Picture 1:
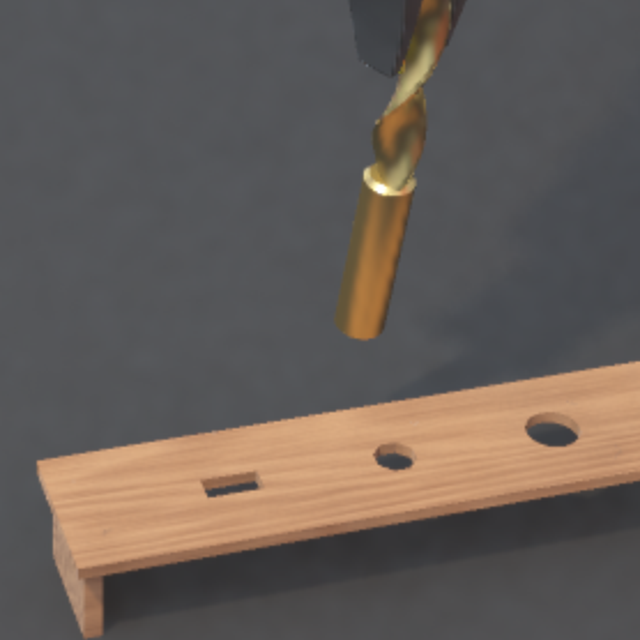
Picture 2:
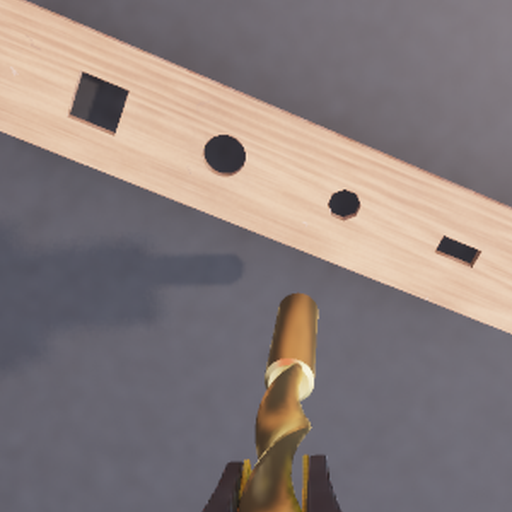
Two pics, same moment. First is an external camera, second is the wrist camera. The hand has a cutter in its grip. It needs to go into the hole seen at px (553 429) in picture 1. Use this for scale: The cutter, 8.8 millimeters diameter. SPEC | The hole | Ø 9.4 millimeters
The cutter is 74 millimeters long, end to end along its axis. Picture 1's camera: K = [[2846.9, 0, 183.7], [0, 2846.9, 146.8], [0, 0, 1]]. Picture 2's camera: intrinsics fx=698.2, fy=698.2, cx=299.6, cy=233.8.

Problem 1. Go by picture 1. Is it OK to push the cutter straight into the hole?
No. Tilt the cutter's tail end 6° left and 3° away from the camera, pivoting on its leading end. Move the cutter 34.6 mm right and 10.0 mm towards the camera. Then slide it straight in.
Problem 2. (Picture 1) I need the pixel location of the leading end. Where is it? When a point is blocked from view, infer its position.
[358, 326]
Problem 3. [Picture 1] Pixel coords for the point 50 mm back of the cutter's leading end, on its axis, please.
[407, 93]
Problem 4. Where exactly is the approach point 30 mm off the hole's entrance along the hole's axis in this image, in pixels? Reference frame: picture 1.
[570, 286]
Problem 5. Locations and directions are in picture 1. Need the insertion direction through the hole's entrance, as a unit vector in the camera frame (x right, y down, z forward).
[-0.02, 0.84, 0.55]
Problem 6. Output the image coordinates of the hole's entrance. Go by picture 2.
[224, 155]
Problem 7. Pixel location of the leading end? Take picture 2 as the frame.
[298, 310]
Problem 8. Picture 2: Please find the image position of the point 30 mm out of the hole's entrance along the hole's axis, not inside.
[204, 205]
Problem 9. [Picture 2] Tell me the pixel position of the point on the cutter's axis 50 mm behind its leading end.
[281, 437]
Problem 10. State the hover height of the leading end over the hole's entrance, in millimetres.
10.3 mm
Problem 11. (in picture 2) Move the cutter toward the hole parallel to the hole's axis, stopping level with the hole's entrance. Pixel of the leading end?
[299, 288]
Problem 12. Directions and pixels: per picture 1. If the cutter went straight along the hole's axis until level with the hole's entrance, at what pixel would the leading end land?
[355, 373]
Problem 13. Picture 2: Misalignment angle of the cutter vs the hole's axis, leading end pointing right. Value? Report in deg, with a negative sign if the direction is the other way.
3
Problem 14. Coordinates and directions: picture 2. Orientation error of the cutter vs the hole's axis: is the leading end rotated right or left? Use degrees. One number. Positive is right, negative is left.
3
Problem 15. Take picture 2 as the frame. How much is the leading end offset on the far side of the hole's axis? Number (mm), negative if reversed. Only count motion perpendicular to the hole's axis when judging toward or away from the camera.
28.8
